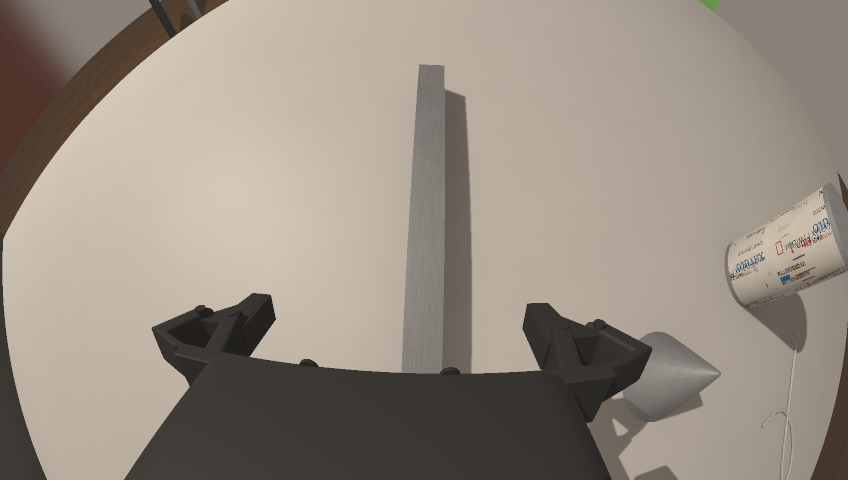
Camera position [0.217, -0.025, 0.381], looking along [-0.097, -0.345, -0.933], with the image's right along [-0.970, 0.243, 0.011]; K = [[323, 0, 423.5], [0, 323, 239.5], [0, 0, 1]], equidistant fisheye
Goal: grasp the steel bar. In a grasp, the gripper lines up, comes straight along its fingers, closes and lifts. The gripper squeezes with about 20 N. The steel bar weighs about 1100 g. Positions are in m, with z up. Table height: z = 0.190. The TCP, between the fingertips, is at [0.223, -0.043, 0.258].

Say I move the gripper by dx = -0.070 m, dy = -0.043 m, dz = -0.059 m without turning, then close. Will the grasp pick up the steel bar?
No.

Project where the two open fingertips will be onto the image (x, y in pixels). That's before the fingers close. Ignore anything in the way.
[416, 230] and [571, 234]

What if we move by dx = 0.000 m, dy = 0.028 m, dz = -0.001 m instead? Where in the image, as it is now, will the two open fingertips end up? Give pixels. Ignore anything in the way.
[285, 375] and [542, 382]
